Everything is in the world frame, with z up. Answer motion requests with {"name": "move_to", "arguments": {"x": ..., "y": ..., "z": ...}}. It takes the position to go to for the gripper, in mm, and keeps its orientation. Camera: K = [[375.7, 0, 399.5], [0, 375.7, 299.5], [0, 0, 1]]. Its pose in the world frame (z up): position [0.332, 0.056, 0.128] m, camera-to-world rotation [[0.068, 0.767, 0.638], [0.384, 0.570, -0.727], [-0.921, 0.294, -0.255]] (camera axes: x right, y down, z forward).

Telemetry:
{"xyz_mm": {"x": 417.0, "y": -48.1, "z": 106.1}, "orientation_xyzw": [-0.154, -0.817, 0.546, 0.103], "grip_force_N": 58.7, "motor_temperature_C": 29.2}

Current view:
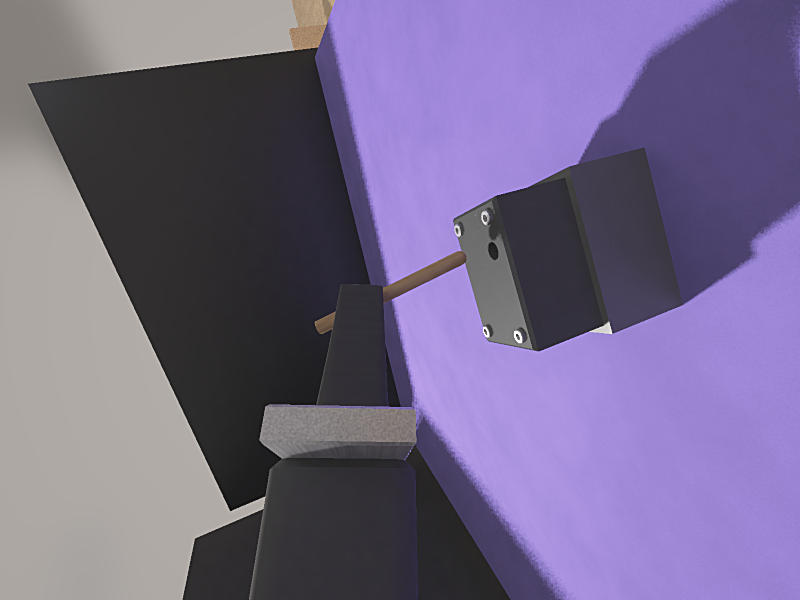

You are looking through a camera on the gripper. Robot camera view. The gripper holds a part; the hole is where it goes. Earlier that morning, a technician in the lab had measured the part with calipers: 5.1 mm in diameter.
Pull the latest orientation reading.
[-0.154, -0.817, 0.546, 0.103]
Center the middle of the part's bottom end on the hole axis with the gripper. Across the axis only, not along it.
{"name": "move_to", "arguments": {"x": 415.8, "y": -44.2, "z": 106.1}}
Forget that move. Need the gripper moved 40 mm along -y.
{"name": "move_to", "arguments": {"x": 417.0, "y": -88.1, "z": 106.1}}
